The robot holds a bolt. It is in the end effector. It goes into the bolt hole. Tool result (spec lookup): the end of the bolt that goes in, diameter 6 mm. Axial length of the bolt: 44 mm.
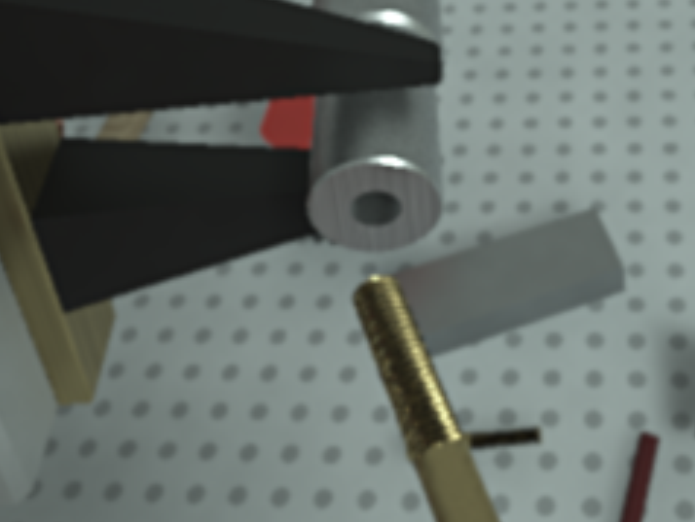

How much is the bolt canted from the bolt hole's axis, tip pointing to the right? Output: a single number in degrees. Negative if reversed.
-17
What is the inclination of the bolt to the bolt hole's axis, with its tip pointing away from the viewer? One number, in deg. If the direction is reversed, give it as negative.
2
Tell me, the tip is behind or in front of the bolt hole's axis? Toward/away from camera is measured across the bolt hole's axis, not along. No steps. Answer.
In front
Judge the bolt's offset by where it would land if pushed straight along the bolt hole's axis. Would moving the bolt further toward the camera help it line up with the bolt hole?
No
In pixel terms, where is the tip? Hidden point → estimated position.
(375, 291)
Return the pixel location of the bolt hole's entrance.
(376, 208)
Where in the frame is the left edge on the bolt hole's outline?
(350, 209)
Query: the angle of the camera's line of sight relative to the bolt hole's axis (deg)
47°
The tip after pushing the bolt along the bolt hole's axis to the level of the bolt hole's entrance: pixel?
(375, 199)
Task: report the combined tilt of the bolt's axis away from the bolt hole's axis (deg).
17°
